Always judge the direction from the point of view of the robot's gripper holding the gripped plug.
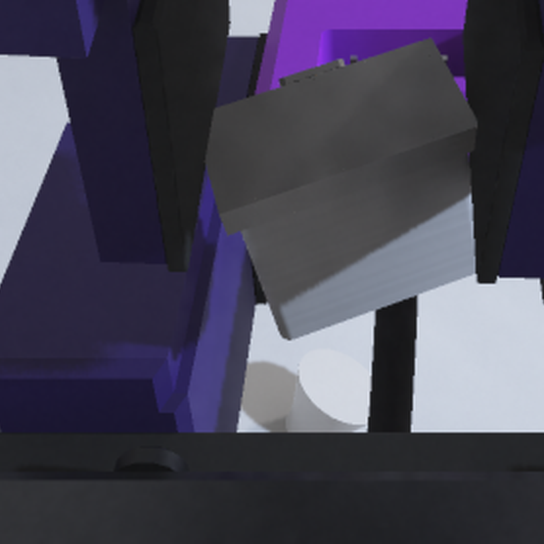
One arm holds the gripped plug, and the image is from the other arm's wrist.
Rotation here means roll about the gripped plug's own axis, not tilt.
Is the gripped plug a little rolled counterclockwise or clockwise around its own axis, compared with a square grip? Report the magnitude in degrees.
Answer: counterclockwise, 18.4°
